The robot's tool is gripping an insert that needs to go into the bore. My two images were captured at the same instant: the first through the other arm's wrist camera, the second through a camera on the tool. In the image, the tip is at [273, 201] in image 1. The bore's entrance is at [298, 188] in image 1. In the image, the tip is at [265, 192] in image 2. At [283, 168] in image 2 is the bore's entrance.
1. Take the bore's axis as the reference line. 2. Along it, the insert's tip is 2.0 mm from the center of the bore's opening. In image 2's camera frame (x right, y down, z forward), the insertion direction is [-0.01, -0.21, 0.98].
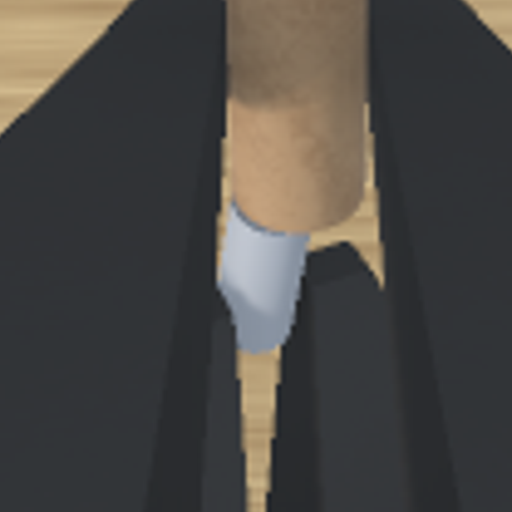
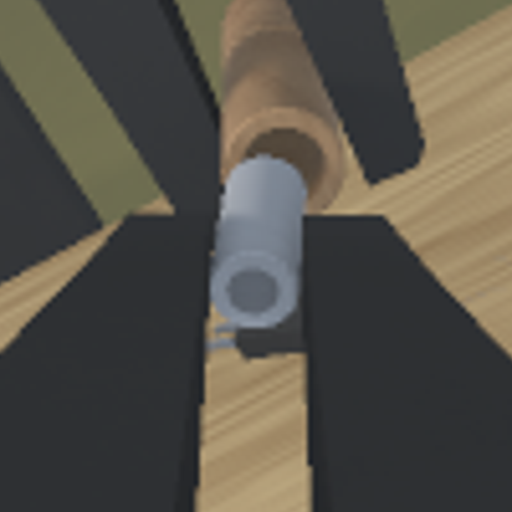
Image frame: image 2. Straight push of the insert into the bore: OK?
Not yet. Tilt the insert's back end 6 deg to the right and 9 deg nearer to the camera, pivoting on its tip. Move the insert 2 mm to the right and 1 mm nearer to the camera. Then slide it straight in.
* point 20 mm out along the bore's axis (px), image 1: [300, 361]
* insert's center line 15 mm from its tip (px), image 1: [252, 315]
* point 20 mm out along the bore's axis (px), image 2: [292, 257]
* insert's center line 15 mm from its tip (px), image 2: [253, 286]
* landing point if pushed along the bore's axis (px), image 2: [265, 184]
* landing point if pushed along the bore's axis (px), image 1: [273, 183]
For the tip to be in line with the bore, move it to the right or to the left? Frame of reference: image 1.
right
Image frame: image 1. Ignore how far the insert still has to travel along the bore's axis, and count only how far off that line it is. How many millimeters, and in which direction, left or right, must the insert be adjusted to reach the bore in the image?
2 mm, right
